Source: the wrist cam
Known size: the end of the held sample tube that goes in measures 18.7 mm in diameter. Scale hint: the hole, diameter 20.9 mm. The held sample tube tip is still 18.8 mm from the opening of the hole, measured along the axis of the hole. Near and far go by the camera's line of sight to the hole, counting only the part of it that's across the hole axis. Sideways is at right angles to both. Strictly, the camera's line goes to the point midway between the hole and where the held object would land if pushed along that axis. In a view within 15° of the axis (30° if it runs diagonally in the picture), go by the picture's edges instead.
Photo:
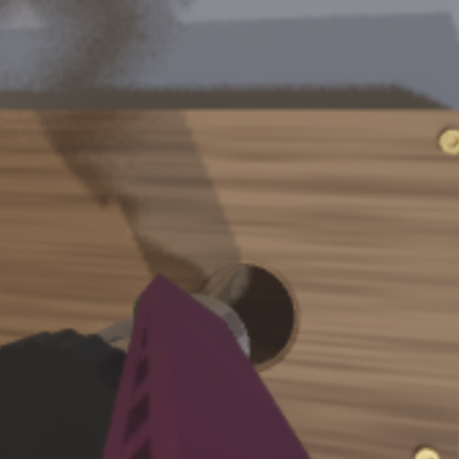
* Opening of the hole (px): [240, 316]
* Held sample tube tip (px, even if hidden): [199, 345]
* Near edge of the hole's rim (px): [286, 293]
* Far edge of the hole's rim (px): [196, 338]
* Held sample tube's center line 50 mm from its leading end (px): [100, 406]
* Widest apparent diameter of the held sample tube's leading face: 92 px
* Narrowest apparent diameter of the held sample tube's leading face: 87 px
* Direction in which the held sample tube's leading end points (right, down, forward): [0.34, -0.12, 0.93]
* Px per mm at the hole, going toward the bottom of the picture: 5.0
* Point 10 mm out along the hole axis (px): [227, 322]
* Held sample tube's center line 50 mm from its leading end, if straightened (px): [89, 402]
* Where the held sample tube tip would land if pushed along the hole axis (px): [226, 331]

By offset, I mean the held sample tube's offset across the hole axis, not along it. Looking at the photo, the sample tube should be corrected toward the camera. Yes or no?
Yes

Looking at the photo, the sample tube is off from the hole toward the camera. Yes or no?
No

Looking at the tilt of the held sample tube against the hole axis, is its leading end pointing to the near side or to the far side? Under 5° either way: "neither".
neither

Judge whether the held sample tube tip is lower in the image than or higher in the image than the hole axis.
Lower

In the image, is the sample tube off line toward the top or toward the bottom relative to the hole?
Toward the bottom

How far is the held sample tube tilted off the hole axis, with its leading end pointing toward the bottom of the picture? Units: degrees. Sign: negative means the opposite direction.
-1
